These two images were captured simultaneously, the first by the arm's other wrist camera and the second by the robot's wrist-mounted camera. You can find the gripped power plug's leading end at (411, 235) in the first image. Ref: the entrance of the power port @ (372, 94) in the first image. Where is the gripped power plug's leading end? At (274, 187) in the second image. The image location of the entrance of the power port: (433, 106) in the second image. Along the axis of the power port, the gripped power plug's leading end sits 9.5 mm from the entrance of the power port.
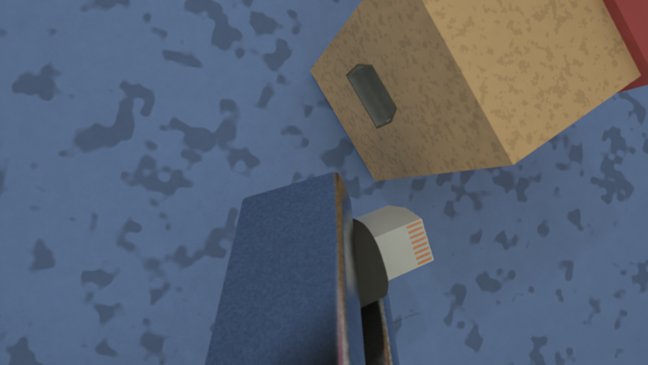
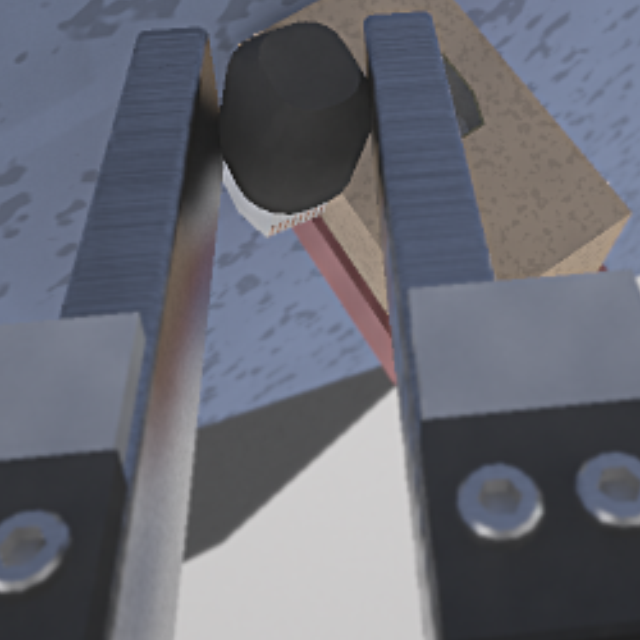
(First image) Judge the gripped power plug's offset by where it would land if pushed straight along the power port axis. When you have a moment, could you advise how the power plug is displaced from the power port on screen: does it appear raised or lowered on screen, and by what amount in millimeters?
Lowered, 31.3 mm

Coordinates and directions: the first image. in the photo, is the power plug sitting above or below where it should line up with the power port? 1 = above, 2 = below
2

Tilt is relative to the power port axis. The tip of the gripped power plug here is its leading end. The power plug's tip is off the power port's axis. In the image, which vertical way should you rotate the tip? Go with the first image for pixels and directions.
Up

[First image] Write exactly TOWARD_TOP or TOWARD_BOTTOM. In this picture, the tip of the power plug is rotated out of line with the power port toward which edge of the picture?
TOWARD_BOTTOM

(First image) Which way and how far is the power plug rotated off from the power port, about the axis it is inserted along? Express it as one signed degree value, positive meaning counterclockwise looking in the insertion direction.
-5°

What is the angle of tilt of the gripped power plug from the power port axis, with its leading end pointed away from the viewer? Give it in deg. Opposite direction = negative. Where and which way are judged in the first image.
6
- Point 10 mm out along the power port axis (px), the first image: (336, 116)
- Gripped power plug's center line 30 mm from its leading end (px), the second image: (304, 83)
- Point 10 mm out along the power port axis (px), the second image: (436, 77)
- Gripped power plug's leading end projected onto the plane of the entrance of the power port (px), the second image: (280, 211)
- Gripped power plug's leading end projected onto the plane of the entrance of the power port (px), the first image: (444, 212)

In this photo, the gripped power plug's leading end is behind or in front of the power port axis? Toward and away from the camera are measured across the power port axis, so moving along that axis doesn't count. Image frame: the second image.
In front

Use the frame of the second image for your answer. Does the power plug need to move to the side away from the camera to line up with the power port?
Yes

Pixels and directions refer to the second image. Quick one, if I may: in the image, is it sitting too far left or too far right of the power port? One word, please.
left

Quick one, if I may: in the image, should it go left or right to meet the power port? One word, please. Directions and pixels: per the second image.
right
